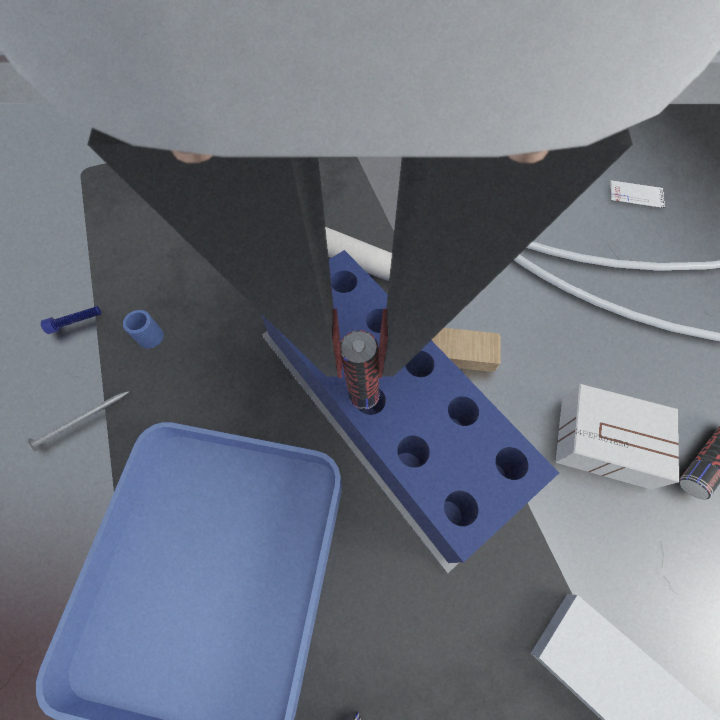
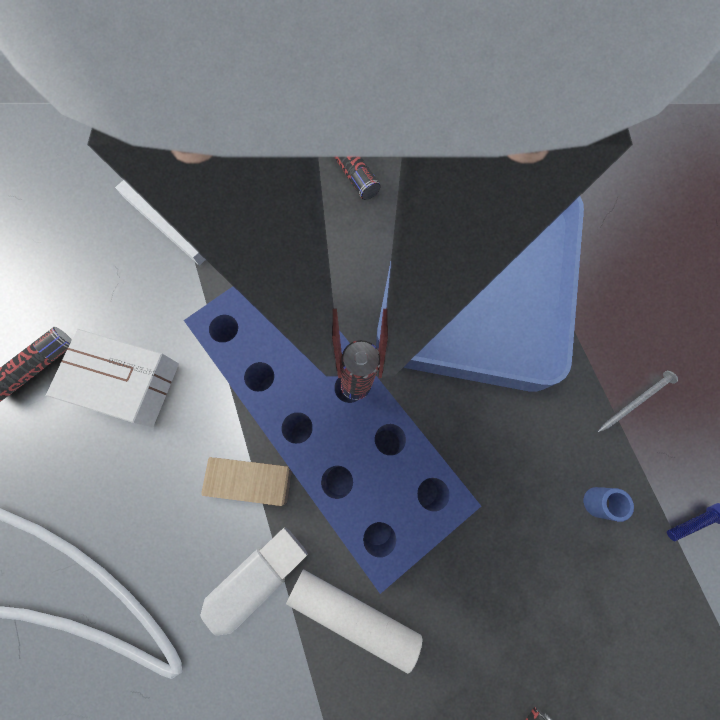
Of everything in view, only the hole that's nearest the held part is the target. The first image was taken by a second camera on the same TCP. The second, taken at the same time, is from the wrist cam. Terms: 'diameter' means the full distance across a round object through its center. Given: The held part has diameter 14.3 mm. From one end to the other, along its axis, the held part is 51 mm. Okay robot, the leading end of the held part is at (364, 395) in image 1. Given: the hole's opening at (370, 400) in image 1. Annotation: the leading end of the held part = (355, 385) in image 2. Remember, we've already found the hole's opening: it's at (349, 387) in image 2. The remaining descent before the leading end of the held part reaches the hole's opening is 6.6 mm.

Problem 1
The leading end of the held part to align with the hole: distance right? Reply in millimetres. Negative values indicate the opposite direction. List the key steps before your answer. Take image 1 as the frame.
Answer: Lower end at (364, 395), hole at (370, 400)
Gap along the axis ≈ 6.6 mm
Pushed straight in, it lands at (363, 400)
Its miss has a component of 6.6 px left
Scale that way ≈ 2.07 px/mm
Offset = 6.6 / 2.07 = 3.2 mm
Answer: 3.2
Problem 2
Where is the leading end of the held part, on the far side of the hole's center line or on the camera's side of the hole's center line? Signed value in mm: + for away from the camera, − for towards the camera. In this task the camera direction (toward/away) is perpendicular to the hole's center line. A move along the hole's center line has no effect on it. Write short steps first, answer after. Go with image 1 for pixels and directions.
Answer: Lower end at (364, 395), hole at (370, 400)
Gap along the axis ≈ 6.6 mm
Pushed straight in, it lands at (363, 400)
Its miss has a component of 0.3 px towards the camera
Scale that way ≈ 1.95 px/mm
Offset = 0.3 / 1.95 = 0.2 mm
Answer: -0.2
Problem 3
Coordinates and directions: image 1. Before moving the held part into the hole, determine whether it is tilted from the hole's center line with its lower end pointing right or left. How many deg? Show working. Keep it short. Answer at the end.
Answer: Lower end at (364, 395)
50 mm back along its center line: (358, 346)
If it were straight, that would be at (365, 346)
The difference has a component of 6.4 px left
At about 2.73 px/mm, that's 6.4 / 2.73 = 2.3 mm
Its tail end leans asin(2.3 / 50) = 3° that way, so its lower end points right
Answer: Right, 3°
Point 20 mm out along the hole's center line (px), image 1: (371, 384)
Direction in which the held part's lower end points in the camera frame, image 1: [0.05, 0.43, 0.90]
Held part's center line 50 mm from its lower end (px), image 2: (361, 358)
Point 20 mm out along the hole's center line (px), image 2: (348, 379)
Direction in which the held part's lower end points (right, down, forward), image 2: [-0.05, 0.25, 0.97]
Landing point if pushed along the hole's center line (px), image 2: (356, 387)
